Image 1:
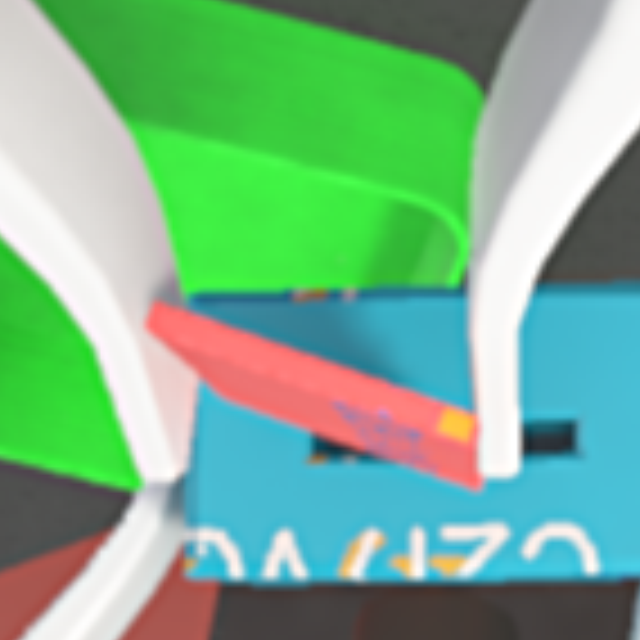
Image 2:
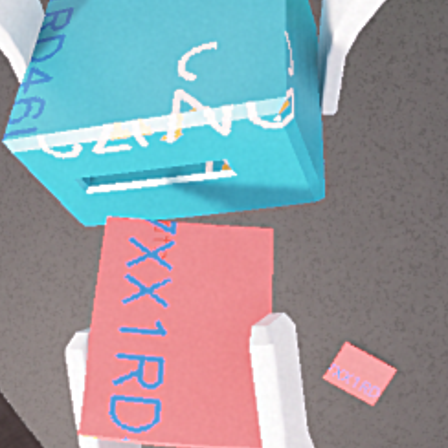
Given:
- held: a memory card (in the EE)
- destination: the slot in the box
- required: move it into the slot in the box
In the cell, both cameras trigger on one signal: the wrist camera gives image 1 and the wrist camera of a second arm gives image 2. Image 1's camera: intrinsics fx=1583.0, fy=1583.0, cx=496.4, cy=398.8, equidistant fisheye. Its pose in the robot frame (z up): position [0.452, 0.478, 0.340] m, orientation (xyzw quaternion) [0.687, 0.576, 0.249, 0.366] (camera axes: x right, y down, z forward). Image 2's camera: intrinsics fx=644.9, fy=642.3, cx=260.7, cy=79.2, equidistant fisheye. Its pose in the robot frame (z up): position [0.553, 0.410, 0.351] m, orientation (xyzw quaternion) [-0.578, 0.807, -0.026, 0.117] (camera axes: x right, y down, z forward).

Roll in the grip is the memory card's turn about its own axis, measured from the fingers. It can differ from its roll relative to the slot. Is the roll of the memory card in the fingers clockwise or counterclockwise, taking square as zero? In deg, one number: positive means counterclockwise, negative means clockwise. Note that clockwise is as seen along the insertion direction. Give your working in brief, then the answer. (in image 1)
Across its leading end, its midline runs from [349, 445] to [358, 422]
Square in the fingers, that would run from [354, 445] to [354, 421]
So it's rolled about 21° clockwise
Answer: -21
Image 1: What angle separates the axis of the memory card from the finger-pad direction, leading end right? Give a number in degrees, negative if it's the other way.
-1
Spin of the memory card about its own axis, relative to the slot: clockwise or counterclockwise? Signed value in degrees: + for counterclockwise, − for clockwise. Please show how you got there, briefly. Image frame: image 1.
Across its leading end, its midline runs from [349, 445] to [358, 422]
Matched to the slot, that would run from [354, 445] to [354, 421]
So it's rolled about 21° clockwise
Answer: -21
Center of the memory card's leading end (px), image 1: [354, 433]
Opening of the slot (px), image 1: [442, 438]
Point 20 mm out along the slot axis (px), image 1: [429, 412]
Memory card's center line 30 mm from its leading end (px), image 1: [311, 376]
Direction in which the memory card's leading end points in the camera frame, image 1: [0.01, 0.15, 0.99]
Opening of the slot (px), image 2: [152, 177]
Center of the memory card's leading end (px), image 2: [189, 225]
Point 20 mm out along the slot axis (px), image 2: [137, 295]
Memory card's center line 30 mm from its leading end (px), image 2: [174, 430]
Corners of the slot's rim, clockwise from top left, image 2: [79, 180], [225, 162], [231, 173], [88, 190]
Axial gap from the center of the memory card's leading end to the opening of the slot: 9.6 mm
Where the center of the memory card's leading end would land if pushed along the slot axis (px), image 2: [194, 170]
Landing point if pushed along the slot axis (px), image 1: [365, 444]
